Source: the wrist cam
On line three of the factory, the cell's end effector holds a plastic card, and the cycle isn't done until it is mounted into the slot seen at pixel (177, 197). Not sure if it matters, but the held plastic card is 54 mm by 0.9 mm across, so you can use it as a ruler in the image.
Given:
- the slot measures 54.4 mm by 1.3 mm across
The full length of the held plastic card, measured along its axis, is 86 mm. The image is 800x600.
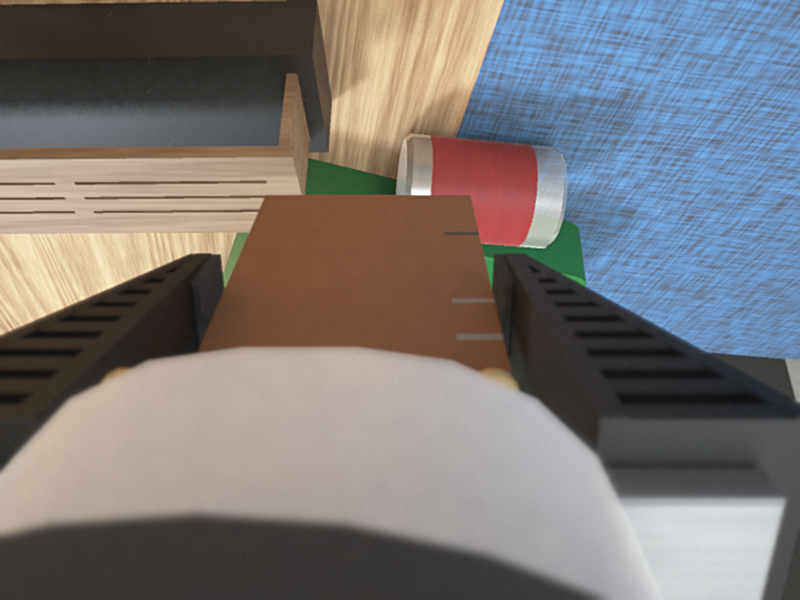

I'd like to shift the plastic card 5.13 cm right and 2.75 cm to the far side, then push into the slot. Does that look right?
Not yet. That move goes the wrong way. Swing the plastic card's rear end 6 degrees right and 31 degrees to the far side, pivoting on its tip. Move the plastic card 5.13 cm left and 2.75 cm to the far side. Then guide it straight in.
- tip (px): (368, 196)
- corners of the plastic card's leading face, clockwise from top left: (270, 194), (465, 194), (465, 197), (271, 197)
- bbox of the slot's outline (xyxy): [87, 195, 267, 199]
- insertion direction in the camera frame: [0.01, -0.88, 0.48]
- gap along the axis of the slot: 1.06 cm
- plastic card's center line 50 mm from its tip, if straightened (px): (361, 371)
